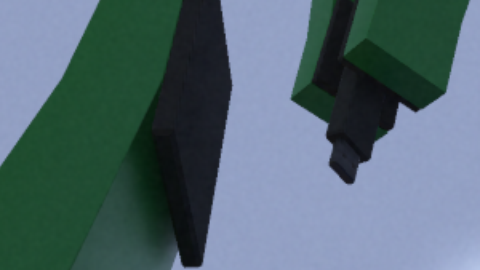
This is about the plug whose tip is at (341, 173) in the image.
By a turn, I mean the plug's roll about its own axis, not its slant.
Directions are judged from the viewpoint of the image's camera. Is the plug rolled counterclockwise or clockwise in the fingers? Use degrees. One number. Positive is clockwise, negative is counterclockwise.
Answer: 19
